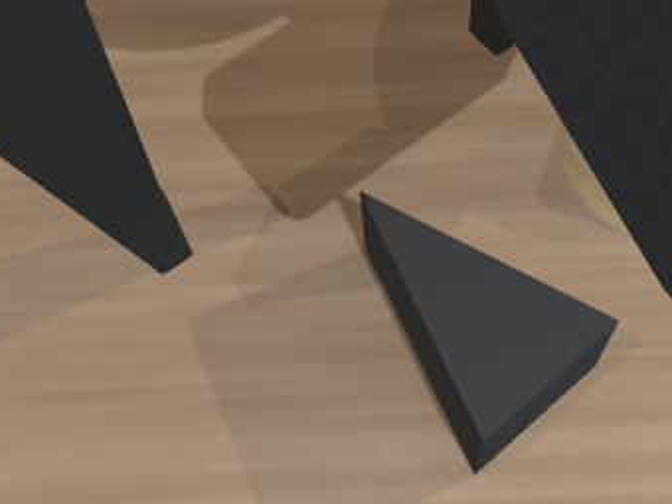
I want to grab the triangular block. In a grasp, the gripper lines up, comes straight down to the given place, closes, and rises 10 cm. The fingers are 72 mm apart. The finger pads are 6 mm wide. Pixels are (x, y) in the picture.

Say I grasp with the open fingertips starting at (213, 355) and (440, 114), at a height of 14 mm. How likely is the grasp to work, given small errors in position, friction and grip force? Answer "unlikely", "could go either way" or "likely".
could go either way
